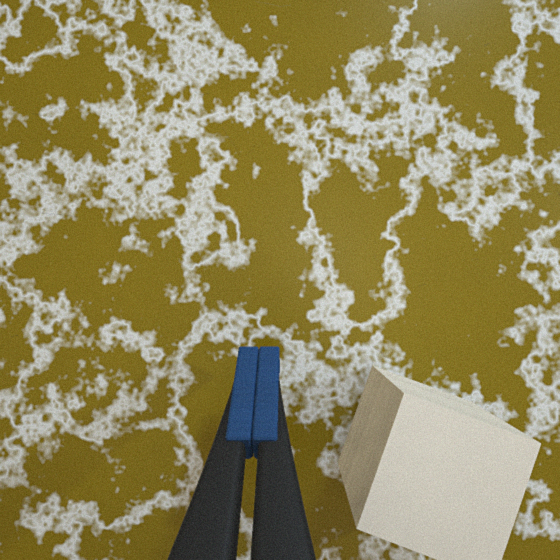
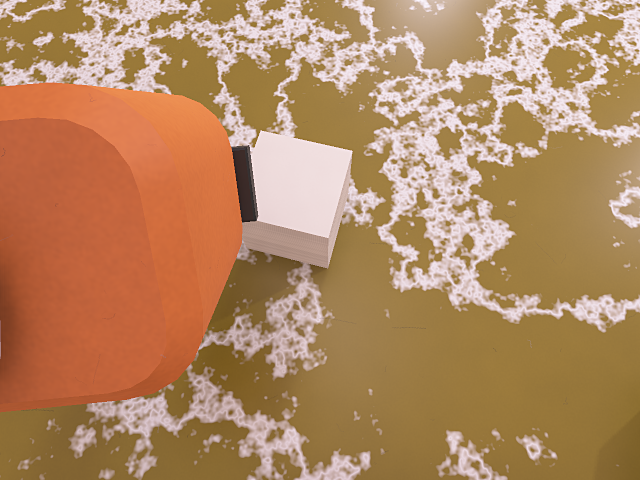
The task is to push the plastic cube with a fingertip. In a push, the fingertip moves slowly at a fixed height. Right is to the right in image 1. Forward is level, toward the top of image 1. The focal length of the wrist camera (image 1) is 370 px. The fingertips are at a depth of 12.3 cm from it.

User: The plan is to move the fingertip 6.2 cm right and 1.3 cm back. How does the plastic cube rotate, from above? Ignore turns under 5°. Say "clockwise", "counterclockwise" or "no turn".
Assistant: clockwise

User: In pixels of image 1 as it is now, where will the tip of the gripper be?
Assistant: [447, 397]

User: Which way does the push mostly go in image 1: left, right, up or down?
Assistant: right

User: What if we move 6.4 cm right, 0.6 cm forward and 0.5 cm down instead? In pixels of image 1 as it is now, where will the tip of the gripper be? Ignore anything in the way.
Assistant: [448, 336]

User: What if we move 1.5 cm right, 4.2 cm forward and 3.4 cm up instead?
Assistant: [310, 209]
